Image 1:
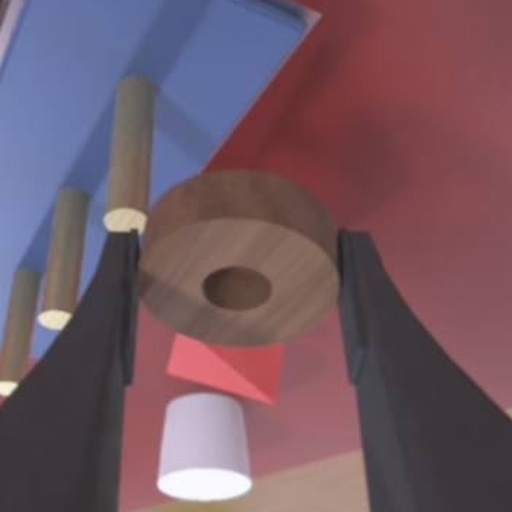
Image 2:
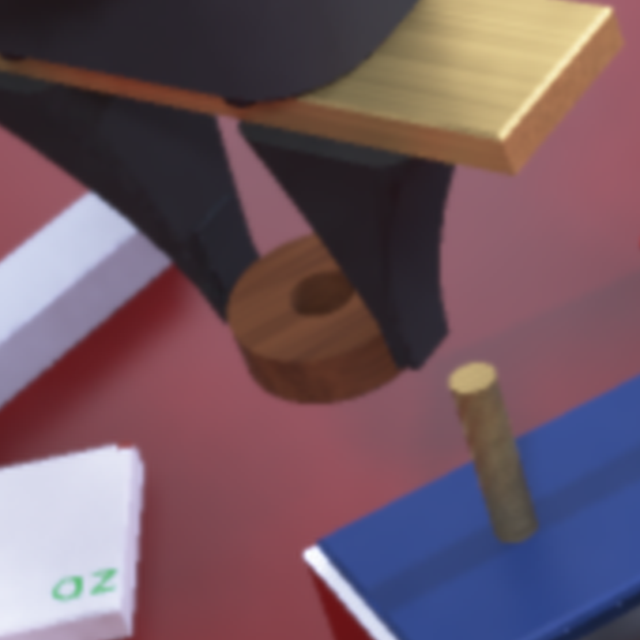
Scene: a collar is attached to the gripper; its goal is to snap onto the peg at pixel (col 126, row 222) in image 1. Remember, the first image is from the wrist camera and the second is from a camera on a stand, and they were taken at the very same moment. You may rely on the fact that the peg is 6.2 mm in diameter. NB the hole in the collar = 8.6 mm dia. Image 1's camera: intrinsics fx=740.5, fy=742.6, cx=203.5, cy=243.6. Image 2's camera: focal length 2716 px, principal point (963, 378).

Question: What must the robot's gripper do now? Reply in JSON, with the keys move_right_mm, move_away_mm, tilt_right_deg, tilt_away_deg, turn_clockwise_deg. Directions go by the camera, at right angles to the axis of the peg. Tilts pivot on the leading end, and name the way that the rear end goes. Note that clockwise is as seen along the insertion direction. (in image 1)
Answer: {"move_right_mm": -15.2, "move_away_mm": 6.4, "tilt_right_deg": 4, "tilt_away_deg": 6, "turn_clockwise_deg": 0}
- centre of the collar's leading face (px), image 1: (239, 239)
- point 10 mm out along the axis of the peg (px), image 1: (121, 282)
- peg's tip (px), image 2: (472, 377)
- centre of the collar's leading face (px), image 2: (339, 338)
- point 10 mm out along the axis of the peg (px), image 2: (454, 318)
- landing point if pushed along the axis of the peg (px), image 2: (352, 380)
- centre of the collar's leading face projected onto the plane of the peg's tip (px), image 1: (237, 196)
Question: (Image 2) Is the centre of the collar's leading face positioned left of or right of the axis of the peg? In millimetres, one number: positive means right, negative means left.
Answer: -15
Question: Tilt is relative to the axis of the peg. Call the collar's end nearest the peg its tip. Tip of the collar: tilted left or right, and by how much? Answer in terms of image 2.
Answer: Right by 2°
